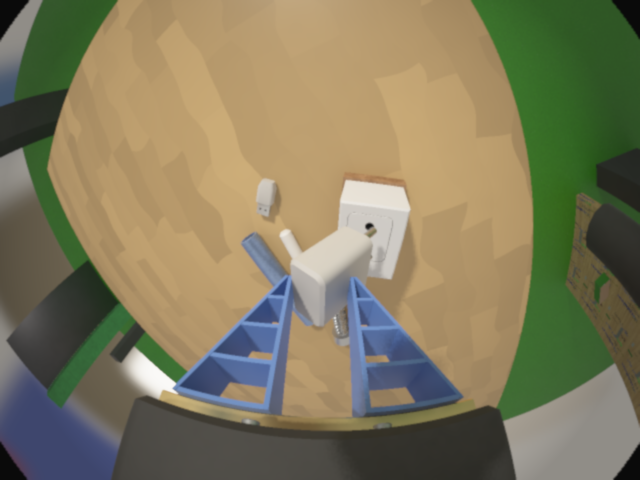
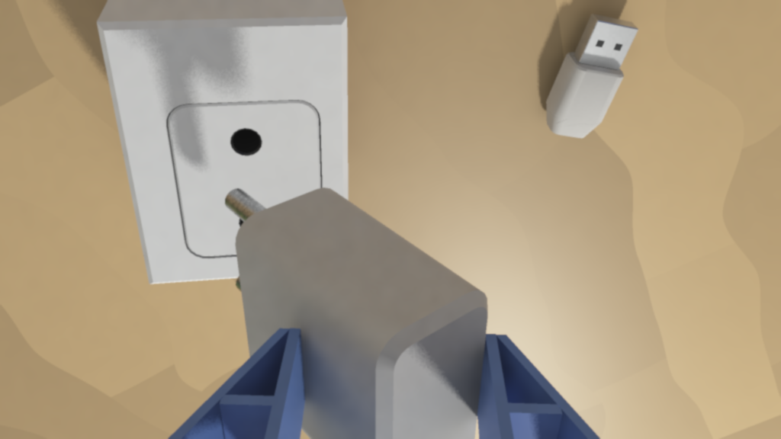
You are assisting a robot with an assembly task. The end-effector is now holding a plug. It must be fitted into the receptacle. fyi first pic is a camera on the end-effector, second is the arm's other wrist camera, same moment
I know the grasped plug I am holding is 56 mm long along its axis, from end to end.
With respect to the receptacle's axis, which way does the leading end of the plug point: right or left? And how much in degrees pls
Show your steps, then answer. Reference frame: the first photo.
Leading end at (372, 243)
50 mm back along its center line: (314, 290)
If it were straight, that would be at (369, 308)
The difference has a component of 56.9 px left
At about 2.2 px/mm, that's 56.9 / 2.2 = 25.9 mm
Its tail end leans asin(25.9 / 50) = 31° that way, so its leading end points right
Final answer: Right, 31°
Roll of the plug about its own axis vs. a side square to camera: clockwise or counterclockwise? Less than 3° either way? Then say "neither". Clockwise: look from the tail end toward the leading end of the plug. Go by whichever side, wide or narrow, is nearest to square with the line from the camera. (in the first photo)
Counterclockwise
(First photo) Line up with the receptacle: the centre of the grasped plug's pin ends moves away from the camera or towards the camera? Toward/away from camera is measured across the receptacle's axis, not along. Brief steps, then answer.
The first photo: leading end at (372, 243), receptacle at (367, 239)
The second photo: leading end at (239, 240), receptacle at (250, 183)
Let g be the gap along the axis, d the offset away from the first photo's camera, and s the offset to the right in the first photo
s ≈ 3.0 mm
In the first photo it looks 2.6 mm out along the axis: 0.55 g + 0.83 d - 0.01 s = 2.6
In the second photo it looks 10.9 mm out along the axis: 0.52 g - 0.84 d + 0.18 s = 10.9
Solving: g = 12.1 mm, d = -4.8 mm
Final answer: Away
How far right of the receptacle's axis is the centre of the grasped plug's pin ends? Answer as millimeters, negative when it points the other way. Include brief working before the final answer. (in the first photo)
Leading end at (372, 243), receptacle at (367, 239)
Gap along the axis ≈ 12.1 mm
Pushed straight in, it lands at (372, 232)
Its miss has a component of 4.5 px right
Scale that way ≈ 1.53 px/mm
Offset = 4.5 / 1.53 = 2.9 mm
Final answer: 2.9
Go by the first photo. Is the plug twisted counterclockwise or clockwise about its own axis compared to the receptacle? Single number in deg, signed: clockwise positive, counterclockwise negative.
-1
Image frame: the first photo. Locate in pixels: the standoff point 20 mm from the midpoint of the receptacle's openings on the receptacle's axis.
(366, 257)
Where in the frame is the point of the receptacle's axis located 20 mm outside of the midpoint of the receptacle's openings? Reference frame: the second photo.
(249, 241)
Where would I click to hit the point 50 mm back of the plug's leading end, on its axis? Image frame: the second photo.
(409, 389)
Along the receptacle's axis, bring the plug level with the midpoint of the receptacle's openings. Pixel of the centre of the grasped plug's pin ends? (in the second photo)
(240, 206)
